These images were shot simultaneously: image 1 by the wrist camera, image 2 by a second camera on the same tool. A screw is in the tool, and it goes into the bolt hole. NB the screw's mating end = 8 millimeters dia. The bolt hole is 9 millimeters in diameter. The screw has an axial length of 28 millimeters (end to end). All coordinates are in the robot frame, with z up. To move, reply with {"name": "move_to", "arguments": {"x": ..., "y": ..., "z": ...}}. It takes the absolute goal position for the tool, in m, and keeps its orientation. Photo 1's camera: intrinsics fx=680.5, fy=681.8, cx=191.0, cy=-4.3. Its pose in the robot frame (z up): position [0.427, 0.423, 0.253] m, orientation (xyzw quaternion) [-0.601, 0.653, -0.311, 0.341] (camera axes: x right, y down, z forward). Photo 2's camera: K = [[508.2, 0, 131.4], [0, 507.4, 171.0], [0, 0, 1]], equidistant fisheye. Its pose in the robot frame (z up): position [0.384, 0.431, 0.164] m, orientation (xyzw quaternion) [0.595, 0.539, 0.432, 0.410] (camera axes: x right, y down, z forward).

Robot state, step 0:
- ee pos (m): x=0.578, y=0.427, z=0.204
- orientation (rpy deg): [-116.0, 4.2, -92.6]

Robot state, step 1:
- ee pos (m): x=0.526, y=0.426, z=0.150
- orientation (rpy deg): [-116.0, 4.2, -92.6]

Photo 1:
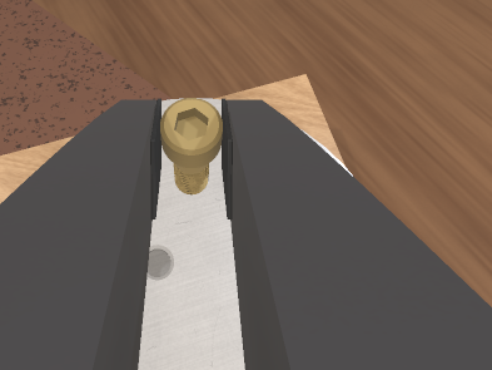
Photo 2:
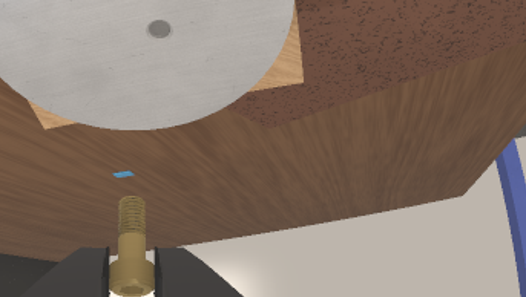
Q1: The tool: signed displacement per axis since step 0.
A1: x=-0.052, y=-0.001, z=-0.054
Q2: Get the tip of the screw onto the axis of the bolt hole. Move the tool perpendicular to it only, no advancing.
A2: {"name": "move_to", "arguments": {"x": 0.524, "y": 0.433, "z": 0.150}}
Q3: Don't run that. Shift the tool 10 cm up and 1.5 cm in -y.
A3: {"name": "move_to", "arguments": {"x": 0.526, "y": 0.411, "z": 0.250}}
